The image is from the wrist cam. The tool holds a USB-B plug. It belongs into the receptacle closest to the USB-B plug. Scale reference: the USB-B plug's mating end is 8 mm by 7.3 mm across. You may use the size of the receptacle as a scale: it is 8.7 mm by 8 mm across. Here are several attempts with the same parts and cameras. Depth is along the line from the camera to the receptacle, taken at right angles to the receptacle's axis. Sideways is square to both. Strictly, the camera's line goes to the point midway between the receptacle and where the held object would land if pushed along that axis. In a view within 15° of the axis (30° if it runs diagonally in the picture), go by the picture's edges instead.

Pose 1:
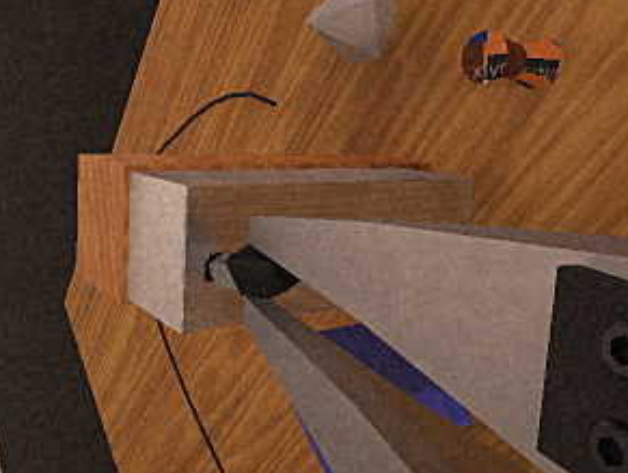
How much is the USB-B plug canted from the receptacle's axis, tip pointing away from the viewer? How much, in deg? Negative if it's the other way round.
6.0
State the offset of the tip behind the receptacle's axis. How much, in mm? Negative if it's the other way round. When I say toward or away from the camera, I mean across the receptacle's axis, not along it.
0.0
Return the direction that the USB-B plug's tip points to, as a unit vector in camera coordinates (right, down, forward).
[-0.50, 0.10, 0.86]

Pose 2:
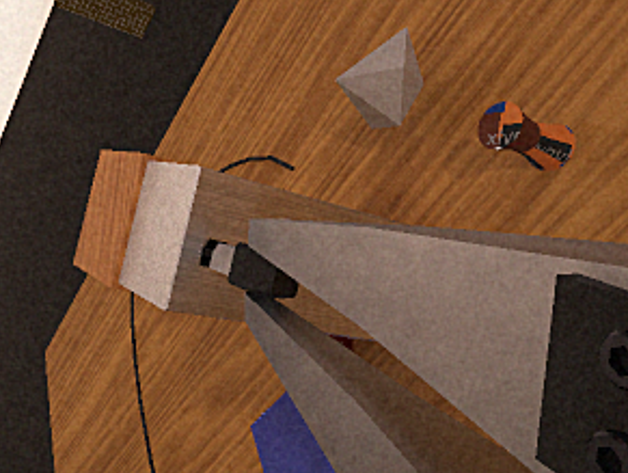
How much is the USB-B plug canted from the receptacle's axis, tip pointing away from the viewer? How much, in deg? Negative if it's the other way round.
0.0
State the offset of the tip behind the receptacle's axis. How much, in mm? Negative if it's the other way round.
0.0
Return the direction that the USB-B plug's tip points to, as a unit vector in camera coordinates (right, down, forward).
[-0.47, -0.09, 0.88]

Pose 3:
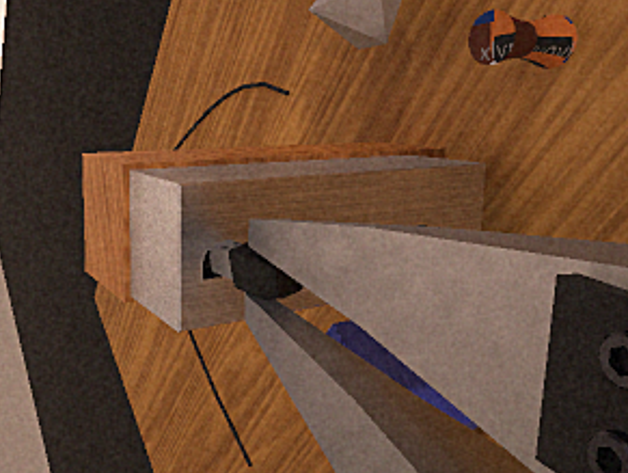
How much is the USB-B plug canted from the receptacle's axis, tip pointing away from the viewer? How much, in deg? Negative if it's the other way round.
-2.5
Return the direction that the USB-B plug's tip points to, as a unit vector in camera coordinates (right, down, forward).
[-0.51, -0.11, 0.85]

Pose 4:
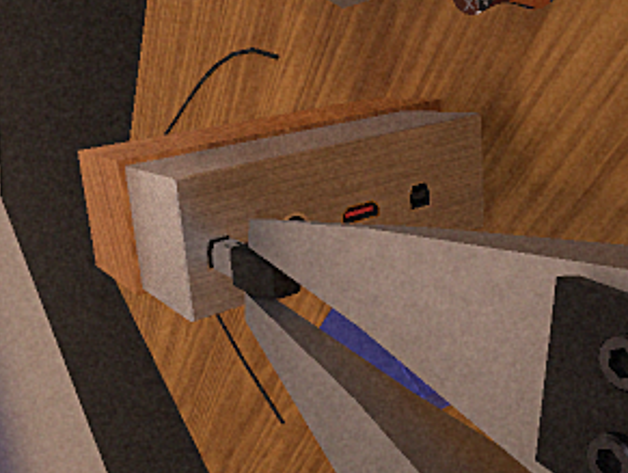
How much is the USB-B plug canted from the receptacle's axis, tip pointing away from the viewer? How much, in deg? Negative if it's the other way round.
0.0
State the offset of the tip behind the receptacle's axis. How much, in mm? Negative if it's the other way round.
0.0
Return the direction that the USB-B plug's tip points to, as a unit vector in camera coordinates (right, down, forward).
[-0.47, -0.13, 0.87]

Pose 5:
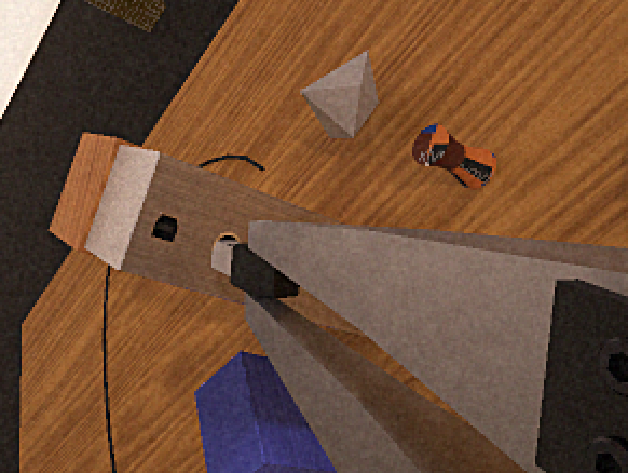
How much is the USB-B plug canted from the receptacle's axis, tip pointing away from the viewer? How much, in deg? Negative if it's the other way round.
0.0
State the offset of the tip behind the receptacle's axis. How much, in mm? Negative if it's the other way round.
-1.3
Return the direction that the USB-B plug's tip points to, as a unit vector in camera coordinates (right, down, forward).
[-0.47, -0.13, 0.87]

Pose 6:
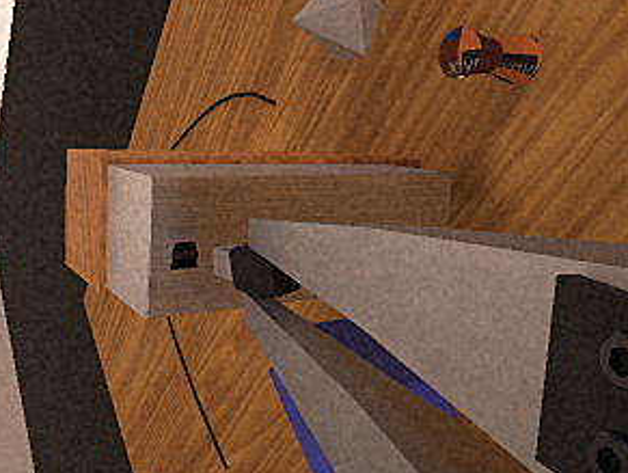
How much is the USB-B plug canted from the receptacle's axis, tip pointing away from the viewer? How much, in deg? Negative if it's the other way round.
1.9
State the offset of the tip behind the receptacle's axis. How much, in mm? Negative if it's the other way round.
5.0
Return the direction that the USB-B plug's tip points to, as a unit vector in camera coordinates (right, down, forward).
[-0.46, -0.06, 0.89]

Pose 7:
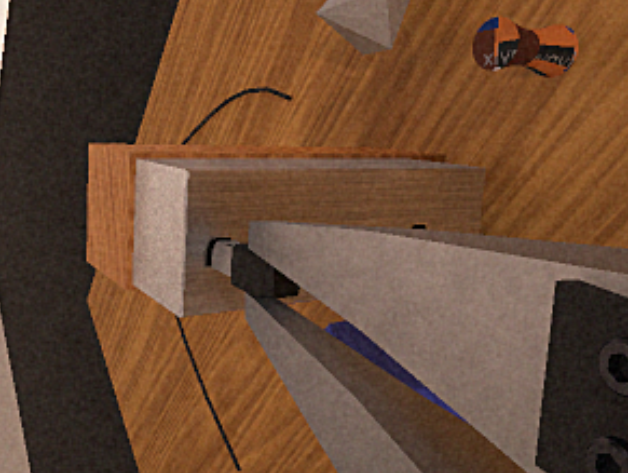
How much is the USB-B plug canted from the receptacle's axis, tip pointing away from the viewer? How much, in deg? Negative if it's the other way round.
0.0
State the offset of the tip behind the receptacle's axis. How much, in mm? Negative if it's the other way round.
0.0
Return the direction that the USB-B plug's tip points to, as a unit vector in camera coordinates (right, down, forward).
[-0.47, -0.13, 0.87]

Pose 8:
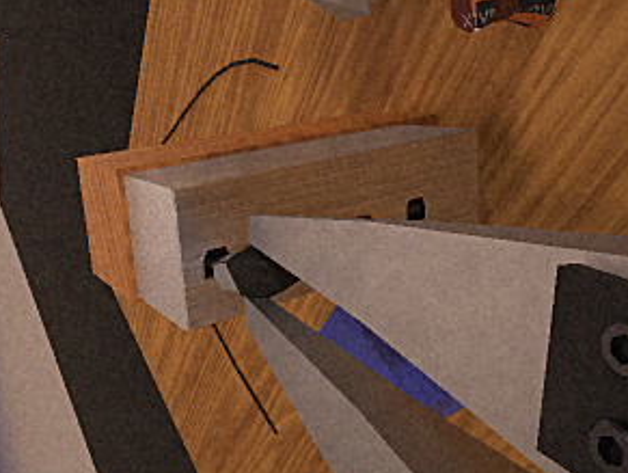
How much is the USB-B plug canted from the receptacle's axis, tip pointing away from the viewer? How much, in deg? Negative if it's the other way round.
7.9
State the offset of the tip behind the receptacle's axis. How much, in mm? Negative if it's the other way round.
1.6
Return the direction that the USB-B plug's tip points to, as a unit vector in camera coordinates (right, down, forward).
[-0.44, 0.12, 0.89]
